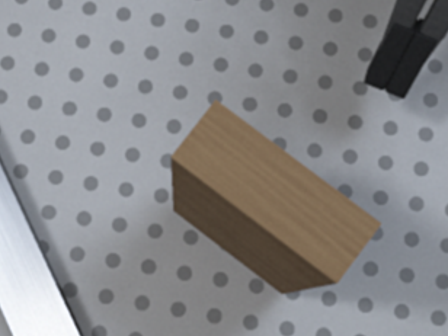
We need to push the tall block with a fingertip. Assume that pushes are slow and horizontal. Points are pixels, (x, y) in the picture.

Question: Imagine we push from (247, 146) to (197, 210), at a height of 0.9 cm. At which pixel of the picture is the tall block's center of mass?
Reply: (255, 215)

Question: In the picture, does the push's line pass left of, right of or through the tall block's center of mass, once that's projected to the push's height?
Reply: Left of it

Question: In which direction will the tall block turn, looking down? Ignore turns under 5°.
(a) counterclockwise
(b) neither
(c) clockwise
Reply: a
